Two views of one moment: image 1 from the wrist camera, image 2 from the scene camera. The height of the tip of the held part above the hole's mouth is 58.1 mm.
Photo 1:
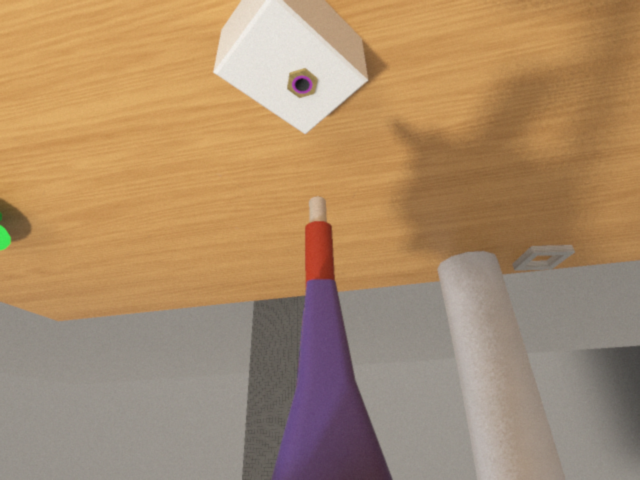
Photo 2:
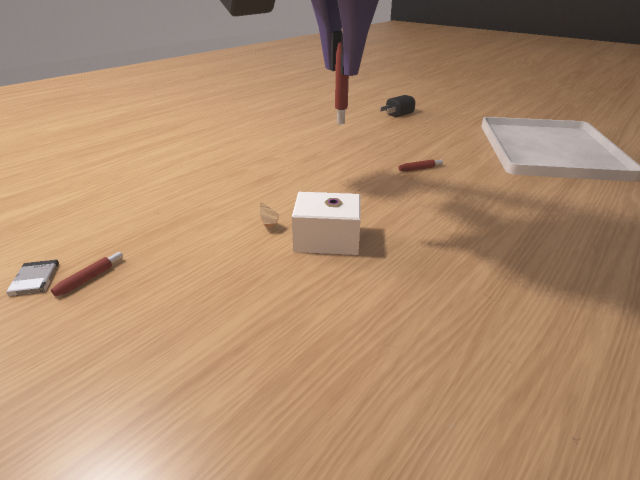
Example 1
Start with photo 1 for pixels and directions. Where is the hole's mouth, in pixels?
(302, 84)
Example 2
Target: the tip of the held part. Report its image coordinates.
(317, 199)
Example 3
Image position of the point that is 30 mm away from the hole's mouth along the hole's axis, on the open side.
(302, 137)
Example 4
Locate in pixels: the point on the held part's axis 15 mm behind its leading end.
(318, 239)
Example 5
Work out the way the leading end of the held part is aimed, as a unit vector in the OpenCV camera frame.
[-0.03, -0.87, 0.50]
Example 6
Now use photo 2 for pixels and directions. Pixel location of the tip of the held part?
(340, 124)
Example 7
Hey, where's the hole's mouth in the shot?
(333, 201)
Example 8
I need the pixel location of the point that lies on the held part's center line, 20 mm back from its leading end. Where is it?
(341, 93)
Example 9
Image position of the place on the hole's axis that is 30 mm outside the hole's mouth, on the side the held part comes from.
(334, 164)
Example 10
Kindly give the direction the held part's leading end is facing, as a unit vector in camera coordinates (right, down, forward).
[-0.01, 0.84, 0.55]
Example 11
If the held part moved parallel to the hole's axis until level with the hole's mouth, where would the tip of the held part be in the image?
(338, 200)
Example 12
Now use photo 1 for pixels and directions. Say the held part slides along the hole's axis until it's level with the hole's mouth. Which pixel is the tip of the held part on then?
(313, 85)
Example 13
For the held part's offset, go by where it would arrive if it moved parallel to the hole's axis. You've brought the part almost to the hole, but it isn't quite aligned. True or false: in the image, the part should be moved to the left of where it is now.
True
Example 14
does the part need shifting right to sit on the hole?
no
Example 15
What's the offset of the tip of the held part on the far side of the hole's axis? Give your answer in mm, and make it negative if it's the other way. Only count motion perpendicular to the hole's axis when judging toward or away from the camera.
0.4
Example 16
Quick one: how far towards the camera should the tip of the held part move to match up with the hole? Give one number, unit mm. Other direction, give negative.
0.4
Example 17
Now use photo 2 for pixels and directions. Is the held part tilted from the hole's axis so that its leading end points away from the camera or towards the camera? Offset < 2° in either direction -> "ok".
ok
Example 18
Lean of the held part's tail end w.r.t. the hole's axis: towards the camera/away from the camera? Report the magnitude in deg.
0°
